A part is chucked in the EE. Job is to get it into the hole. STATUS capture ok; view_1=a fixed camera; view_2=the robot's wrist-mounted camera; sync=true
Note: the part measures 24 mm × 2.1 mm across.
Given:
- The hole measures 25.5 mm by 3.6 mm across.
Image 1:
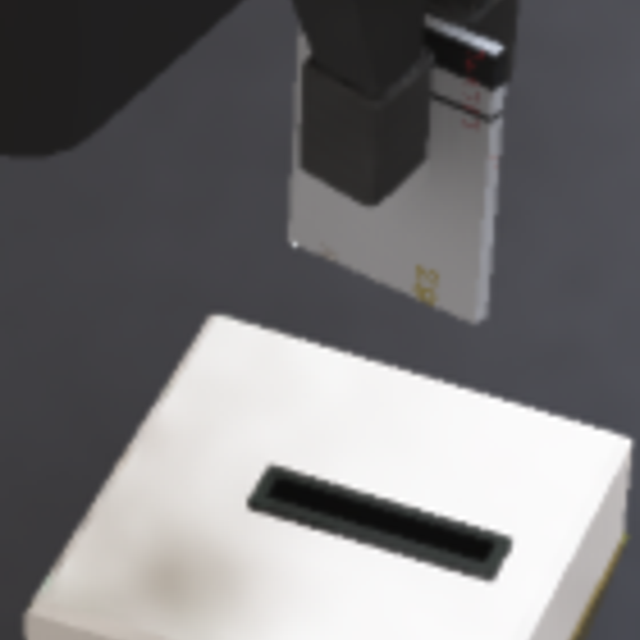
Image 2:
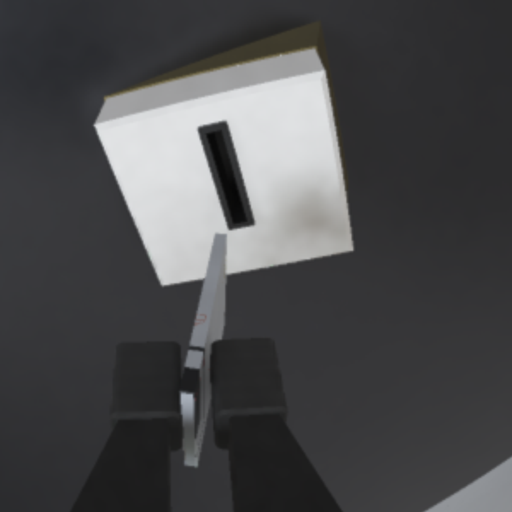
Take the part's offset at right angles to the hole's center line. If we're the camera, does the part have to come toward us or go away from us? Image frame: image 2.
toward us
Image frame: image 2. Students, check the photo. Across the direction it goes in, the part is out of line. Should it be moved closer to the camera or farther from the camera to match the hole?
Closer
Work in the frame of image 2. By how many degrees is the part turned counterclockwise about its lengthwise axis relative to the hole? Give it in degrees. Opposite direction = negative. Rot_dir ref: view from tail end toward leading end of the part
-15
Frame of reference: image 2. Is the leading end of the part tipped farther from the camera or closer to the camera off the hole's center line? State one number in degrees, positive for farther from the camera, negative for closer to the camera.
-5
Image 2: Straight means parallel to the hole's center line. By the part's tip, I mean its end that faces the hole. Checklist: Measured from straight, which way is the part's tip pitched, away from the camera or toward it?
The tip is pitched 5° toward the camera.
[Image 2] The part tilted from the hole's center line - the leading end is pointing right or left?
Right
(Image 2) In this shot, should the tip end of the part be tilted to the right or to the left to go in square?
It should be tilted to the left.
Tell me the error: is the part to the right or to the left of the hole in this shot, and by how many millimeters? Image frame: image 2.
To the left, 1 millimeter
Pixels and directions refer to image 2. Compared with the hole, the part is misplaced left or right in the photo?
Left
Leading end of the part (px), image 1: [386, 279]
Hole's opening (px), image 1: [380, 519]
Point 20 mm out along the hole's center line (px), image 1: [389, 382]
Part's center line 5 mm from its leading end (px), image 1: [389, 238]
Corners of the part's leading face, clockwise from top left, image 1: [288, 242], [300, 234], [486, 317], [475, 325]
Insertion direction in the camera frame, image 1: [-0.11, 0.66, 0.74]
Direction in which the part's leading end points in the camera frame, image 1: [-0.11, 0.76, 0.64]
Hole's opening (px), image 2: [227, 179]
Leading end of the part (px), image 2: [220, 281]
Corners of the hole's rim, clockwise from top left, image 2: [205, 133], [221, 129], [247, 221], [233, 224]
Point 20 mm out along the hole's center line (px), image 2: [227, 232]
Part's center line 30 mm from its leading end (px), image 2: [191, 422]
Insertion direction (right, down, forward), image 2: [0.06, -0.59, 0.81]
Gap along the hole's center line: 32 mm
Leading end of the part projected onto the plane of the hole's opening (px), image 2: [222, 186]
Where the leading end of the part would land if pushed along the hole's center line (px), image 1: [373, 505]
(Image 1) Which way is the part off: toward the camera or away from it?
Away from the camera, 2 mm.
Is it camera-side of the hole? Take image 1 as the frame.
No.
